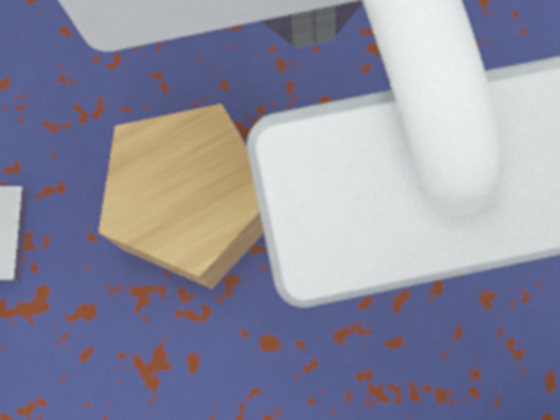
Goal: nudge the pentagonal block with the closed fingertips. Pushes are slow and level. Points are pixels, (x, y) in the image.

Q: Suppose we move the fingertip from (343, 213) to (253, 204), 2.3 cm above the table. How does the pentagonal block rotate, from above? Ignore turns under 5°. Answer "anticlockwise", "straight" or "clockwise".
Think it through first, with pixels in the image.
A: In the image, it goes mostly left.
The center of mass is at (189, 196).
The push's line passes through the center of mass.
Pushing left, through the center of mass, slides it with almost no turn.
Answer: straight
